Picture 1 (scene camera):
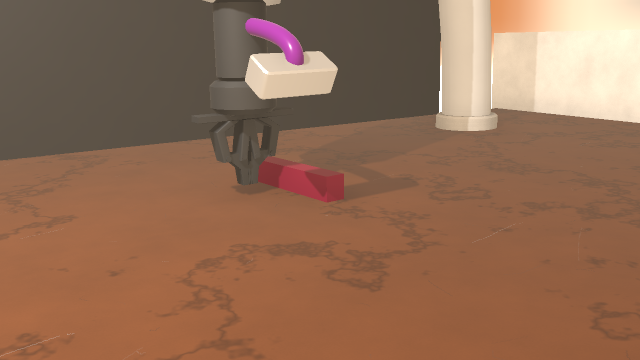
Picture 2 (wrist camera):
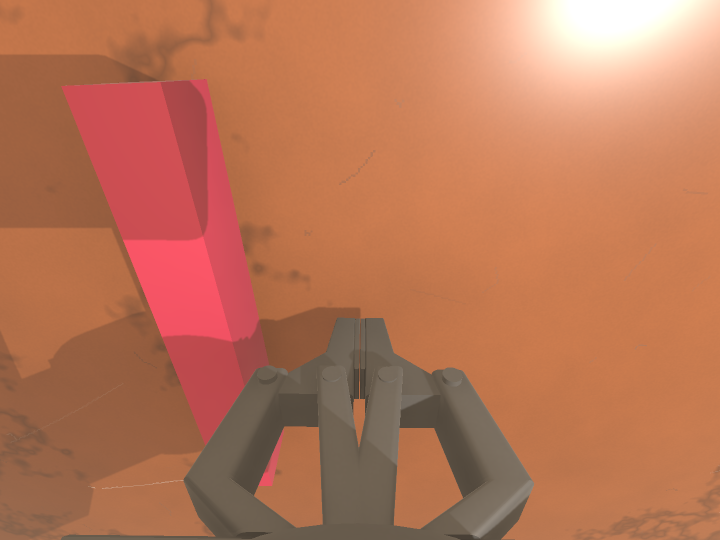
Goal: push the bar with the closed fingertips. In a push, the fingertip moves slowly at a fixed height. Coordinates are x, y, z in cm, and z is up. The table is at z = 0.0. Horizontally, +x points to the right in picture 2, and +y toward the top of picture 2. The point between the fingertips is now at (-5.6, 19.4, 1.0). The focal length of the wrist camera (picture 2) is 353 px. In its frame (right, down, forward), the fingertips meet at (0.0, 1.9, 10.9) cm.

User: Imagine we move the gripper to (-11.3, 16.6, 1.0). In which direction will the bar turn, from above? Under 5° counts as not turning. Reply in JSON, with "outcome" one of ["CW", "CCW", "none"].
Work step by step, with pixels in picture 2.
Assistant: The push goes from (360, 333) to (196, 396).
In picture 2, it goes mostly left.
The center of mass is at (215, 326).
The push's line passes below the center of mass.
Pushing left, below the center of mass, turns it clockwise.
Answer: {"outcome": "CW"}
